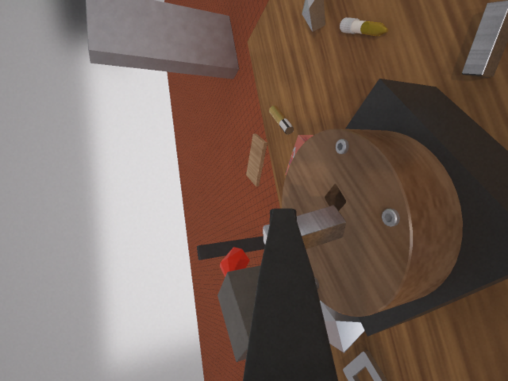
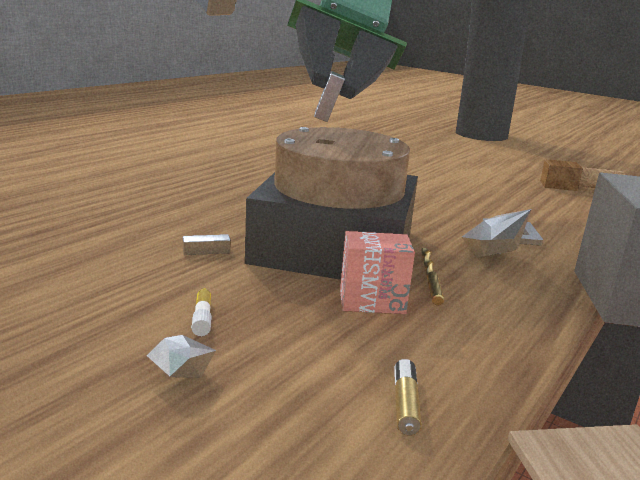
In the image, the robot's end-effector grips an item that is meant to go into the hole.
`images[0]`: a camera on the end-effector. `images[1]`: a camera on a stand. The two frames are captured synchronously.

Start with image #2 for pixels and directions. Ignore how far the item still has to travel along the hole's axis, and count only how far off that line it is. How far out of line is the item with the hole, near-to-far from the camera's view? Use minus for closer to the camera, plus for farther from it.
+17 mm
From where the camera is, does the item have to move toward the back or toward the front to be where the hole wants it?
front
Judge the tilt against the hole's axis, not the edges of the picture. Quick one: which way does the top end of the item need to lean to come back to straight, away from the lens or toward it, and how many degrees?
Away from the lens, 3°
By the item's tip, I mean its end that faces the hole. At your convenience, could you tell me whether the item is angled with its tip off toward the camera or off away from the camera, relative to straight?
Away
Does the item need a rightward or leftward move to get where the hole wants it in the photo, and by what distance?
Rightward, 4 mm
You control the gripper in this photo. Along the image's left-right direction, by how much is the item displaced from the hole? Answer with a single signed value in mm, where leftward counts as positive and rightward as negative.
+4 mm
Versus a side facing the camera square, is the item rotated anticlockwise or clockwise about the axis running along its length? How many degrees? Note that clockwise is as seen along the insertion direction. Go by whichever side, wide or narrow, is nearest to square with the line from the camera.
Can't tell exactly from this view: somewhere between 2° clockwise and 30° anticlockwise. I'd look again from closer, or from another side.
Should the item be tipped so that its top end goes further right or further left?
left
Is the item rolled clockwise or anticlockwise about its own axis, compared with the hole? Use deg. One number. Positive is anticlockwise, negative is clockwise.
12
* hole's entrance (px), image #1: [334, 199]
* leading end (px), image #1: [339, 221]
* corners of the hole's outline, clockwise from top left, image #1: [335, 182], [347, 201], [334, 215], [324, 197]
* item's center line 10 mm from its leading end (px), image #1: [317, 227]
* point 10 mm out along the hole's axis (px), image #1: [318, 201]
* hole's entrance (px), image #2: [325, 141]
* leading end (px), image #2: [320, 118]
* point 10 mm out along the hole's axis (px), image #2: [326, 127]
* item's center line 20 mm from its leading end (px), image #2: [331, 91]
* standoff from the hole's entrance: 12 mm
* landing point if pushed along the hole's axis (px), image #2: [319, 135]
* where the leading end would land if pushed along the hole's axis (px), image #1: [360, 217]
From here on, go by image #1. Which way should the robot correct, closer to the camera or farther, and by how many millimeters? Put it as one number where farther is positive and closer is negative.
+15 mm
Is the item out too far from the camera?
No
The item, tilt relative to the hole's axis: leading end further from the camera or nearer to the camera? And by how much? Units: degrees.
15° nearer
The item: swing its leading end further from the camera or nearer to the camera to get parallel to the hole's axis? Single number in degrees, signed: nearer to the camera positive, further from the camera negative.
-15
